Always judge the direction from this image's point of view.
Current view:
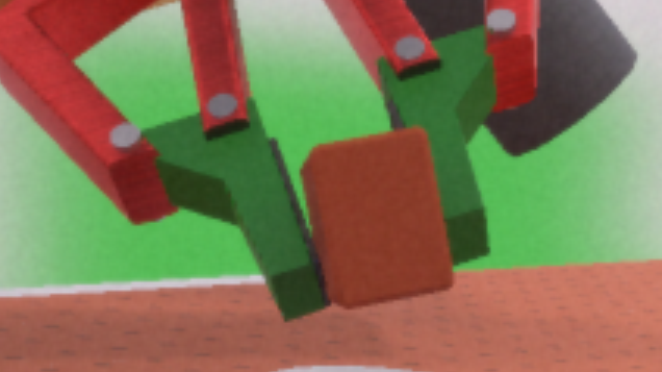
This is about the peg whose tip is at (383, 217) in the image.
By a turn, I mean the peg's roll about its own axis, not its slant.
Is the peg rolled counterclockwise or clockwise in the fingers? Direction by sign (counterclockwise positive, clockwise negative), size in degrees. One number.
-7
